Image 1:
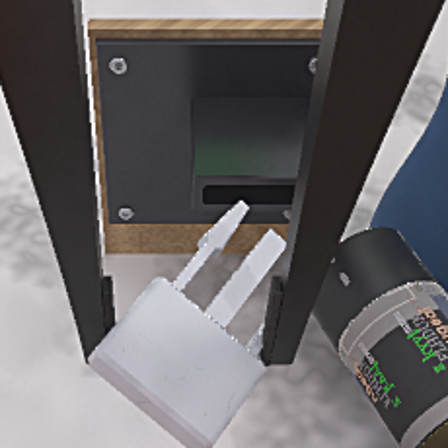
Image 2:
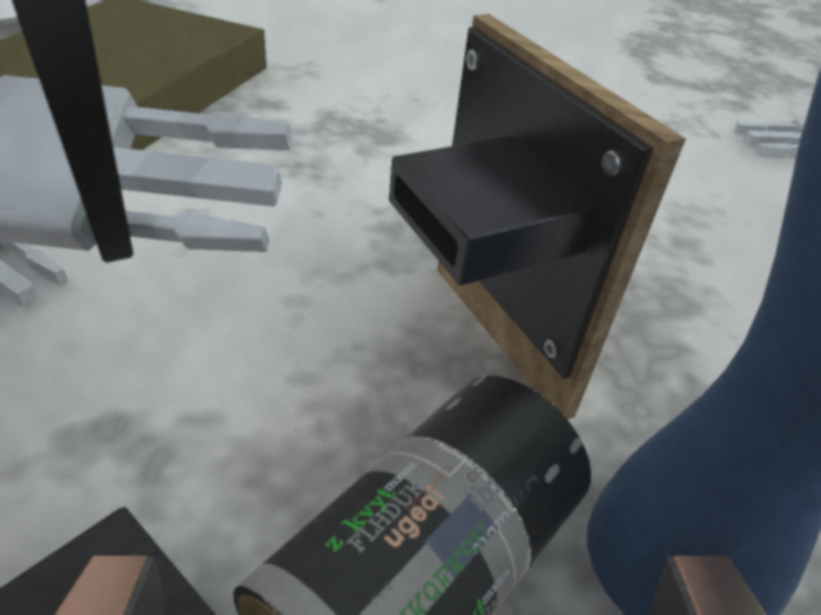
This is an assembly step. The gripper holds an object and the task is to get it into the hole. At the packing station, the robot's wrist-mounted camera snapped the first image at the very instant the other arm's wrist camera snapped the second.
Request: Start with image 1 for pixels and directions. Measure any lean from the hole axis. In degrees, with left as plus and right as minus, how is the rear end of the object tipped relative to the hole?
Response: +32°

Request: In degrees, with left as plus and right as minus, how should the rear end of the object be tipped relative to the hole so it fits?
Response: -32°

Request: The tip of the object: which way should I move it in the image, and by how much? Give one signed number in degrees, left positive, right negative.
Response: 32°

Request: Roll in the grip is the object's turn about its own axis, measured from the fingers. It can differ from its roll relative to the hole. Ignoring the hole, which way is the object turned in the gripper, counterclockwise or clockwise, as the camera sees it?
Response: It's turned clockwise in the gripper.

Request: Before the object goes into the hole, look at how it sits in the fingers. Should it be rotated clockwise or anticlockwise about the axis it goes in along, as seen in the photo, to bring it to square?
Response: It should be rotated anticlockwise.

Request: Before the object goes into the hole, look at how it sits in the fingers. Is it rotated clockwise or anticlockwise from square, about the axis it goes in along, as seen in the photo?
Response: It's rotated clockwise from square.

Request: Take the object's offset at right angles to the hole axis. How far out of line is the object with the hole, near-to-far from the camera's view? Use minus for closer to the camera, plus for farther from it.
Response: -13 mm

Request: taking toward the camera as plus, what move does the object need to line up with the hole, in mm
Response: -13 mm

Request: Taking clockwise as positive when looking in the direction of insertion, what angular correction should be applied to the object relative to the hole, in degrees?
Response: -25°

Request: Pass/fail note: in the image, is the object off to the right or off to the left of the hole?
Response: Off to the right
